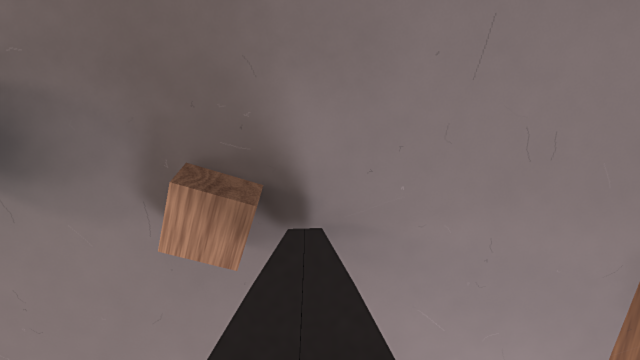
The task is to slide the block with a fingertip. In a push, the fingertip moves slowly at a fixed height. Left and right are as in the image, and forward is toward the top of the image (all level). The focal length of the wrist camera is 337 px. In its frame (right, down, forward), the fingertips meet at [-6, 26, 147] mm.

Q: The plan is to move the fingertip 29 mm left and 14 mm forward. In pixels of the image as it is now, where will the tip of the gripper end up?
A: [236, 212]

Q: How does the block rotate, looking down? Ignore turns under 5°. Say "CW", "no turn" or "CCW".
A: CCW

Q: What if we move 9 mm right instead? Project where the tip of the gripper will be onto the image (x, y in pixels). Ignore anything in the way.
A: [326, 239]
